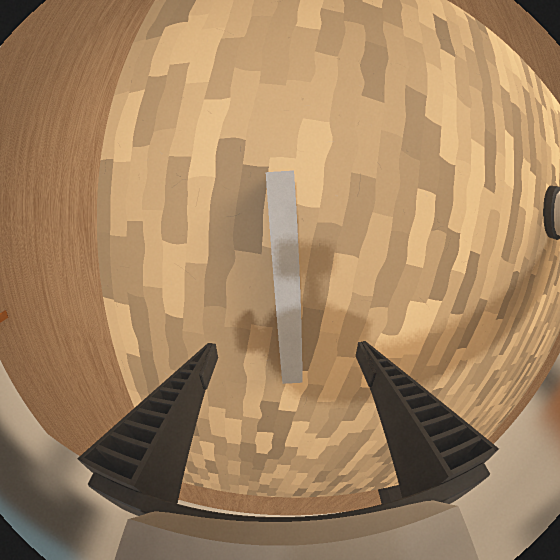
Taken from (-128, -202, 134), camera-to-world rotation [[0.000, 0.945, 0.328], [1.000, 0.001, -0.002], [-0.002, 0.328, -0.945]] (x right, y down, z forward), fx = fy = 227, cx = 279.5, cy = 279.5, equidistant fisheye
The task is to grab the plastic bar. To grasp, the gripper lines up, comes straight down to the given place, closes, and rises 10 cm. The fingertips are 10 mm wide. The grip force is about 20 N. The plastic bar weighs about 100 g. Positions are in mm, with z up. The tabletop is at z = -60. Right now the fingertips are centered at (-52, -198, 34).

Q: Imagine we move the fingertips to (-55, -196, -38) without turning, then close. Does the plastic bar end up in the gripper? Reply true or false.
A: true
